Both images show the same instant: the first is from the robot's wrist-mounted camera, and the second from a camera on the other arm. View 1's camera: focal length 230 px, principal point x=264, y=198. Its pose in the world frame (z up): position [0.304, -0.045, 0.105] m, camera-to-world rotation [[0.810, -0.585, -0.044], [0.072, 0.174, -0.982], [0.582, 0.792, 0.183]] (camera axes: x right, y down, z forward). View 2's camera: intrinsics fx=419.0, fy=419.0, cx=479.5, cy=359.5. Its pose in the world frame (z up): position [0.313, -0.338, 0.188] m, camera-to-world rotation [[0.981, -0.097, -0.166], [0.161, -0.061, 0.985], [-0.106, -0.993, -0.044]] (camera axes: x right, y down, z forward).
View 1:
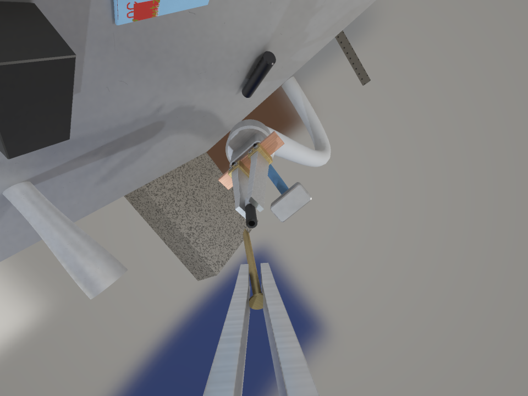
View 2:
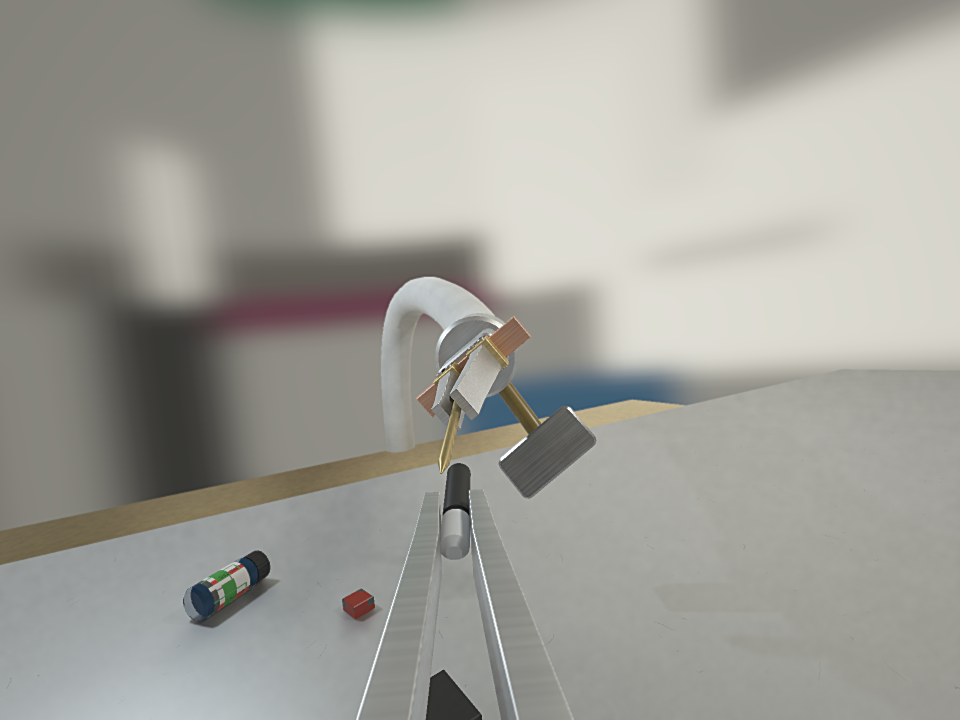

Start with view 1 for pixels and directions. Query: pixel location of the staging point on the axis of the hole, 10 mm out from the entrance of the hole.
x=252, y=231
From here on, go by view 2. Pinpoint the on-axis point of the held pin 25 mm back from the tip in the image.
x=450, y=436
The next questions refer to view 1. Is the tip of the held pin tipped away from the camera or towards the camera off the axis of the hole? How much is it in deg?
1° away
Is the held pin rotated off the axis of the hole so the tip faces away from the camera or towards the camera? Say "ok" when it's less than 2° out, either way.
ok
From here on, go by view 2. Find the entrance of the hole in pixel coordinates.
x=458, y=473
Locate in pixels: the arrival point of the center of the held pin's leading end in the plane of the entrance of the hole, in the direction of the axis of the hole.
x=441, y=475
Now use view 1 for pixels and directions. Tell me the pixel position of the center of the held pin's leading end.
x=244, y=229
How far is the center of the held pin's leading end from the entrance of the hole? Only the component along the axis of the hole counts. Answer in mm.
1.0 mm
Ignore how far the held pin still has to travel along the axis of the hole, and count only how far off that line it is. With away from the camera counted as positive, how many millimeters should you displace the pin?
-3.5 mm
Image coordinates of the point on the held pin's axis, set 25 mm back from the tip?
x=249, y=251
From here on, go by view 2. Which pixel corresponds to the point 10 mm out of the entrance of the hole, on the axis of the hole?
x=459, y=458
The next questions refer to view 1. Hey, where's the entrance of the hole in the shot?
x=251, y=223
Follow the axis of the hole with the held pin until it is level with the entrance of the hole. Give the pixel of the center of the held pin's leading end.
x=244, y=228
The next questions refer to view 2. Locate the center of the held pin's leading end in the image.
x=441, y=473
